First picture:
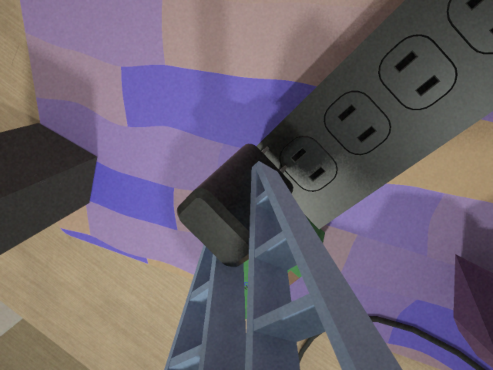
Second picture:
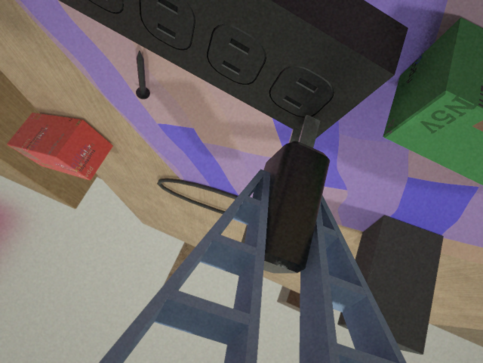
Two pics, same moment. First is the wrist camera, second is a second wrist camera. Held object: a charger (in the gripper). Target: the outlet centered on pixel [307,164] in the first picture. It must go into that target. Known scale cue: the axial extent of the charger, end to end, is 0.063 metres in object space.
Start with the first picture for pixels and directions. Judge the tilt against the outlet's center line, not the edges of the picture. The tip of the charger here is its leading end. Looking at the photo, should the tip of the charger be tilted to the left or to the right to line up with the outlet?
To the left.

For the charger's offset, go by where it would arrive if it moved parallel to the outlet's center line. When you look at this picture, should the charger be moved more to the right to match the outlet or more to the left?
right

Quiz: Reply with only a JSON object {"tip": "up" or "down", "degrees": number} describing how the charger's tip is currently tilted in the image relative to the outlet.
{"tip": "up", "degrees": 4}

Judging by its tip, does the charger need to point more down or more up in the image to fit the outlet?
down

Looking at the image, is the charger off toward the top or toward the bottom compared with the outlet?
It's off toward the top of the image.
